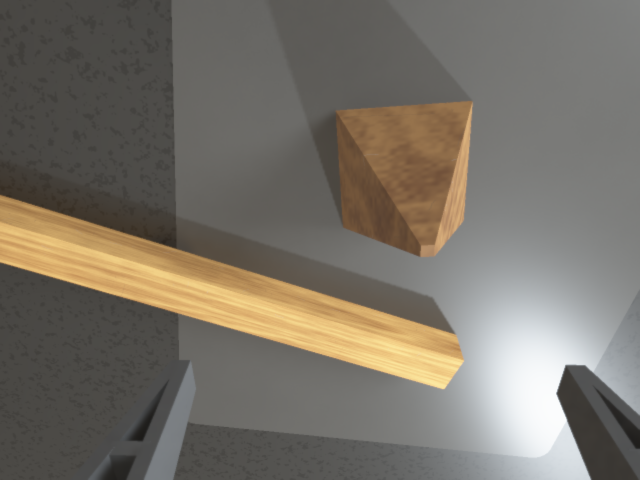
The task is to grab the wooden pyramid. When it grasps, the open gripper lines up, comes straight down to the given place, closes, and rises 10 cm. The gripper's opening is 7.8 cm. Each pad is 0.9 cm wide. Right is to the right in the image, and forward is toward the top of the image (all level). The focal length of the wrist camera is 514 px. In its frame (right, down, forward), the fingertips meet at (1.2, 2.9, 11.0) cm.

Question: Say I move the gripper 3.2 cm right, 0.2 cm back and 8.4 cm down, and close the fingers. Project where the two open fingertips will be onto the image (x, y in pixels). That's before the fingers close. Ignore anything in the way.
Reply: (339, 203) and (561, 205)

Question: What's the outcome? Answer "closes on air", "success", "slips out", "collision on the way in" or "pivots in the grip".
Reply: success

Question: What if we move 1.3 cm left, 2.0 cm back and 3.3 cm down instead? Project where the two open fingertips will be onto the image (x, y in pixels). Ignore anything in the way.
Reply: (184, 339) and (455, 342)

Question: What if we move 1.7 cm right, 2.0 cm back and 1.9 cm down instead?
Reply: (281, 377) and (578, 380)
